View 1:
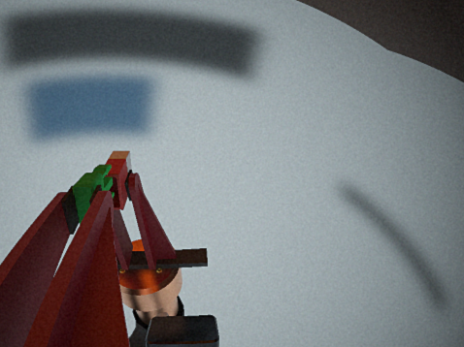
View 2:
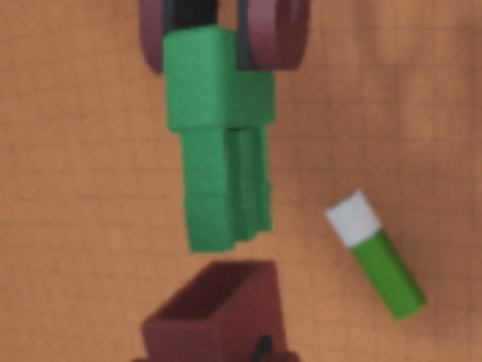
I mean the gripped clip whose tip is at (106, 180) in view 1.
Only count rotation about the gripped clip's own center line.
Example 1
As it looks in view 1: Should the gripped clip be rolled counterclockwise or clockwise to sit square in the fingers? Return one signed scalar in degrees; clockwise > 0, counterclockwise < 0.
-0.4
